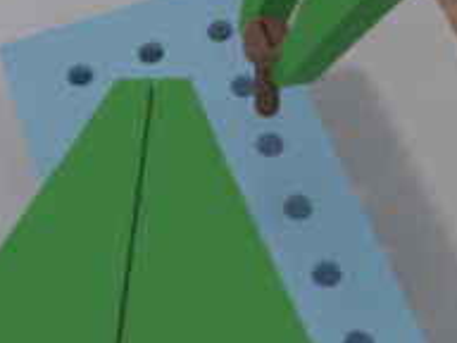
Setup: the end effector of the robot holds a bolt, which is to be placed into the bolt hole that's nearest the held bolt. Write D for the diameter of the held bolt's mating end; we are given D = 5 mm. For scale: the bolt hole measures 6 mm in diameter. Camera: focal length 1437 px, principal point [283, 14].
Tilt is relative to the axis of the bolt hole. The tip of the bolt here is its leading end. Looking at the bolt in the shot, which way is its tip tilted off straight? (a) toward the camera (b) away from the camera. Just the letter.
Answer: b
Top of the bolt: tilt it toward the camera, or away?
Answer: Away
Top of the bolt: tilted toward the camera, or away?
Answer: Toward
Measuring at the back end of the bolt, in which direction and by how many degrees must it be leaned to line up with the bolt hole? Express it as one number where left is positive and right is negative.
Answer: +2°
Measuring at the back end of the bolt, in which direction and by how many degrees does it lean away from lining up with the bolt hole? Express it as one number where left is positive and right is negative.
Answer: -2°
